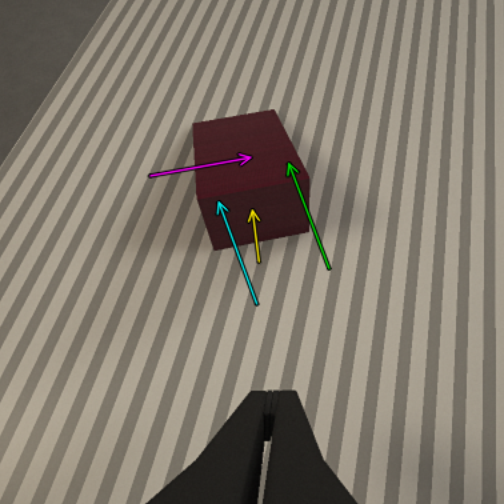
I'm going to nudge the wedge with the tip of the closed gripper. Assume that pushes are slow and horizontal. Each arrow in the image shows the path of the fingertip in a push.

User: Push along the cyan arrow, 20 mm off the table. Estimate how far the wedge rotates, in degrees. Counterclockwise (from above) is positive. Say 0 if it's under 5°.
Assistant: -15
